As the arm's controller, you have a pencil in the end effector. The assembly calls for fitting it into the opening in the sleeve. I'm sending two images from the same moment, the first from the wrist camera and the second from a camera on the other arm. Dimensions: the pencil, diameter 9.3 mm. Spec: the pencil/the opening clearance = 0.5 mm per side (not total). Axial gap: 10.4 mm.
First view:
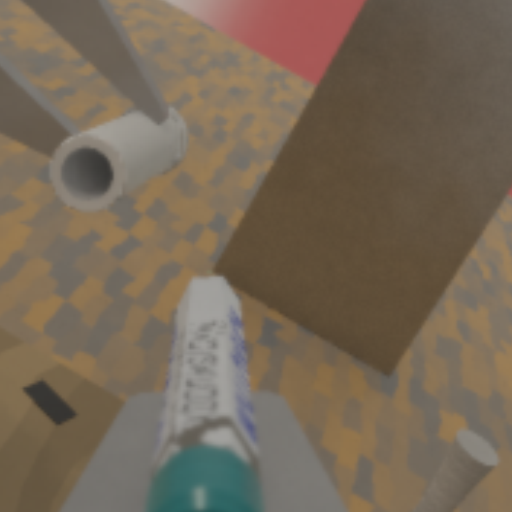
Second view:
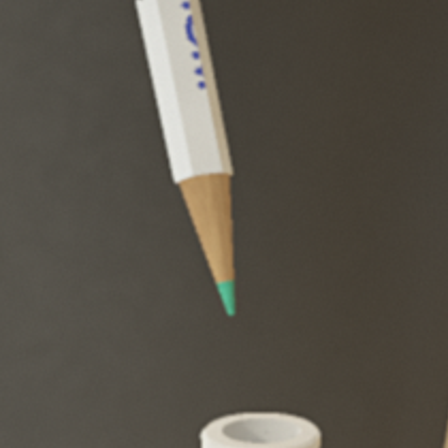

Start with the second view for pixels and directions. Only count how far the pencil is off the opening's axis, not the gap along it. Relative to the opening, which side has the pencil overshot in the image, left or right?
Left
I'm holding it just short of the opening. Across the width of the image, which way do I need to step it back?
To the right.
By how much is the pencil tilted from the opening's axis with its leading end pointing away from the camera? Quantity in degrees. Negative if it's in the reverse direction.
-6
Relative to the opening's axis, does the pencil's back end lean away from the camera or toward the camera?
away
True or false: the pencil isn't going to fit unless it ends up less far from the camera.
True
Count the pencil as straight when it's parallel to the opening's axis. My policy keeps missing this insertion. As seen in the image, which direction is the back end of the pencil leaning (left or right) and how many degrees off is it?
Left, 11 degrees
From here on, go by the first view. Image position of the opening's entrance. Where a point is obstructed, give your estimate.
[86, 174]
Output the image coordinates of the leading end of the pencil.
[209, 273]
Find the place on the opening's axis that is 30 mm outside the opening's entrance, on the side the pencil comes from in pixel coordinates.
[22, 209]
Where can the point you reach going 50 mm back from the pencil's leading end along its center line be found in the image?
[207, 361]
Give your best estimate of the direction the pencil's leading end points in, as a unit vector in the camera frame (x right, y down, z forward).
[-0.07, 0.02, 1.00]
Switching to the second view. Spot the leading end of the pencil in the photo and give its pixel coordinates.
[231, 314]
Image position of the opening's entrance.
[261, 429]
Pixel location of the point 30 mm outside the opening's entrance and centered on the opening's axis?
[261, 186]
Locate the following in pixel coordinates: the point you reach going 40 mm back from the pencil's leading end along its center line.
[179, 56]
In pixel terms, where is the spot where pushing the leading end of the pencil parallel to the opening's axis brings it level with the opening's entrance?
[232, 374]
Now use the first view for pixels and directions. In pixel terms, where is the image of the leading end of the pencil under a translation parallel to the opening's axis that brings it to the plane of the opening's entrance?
[220, 256]
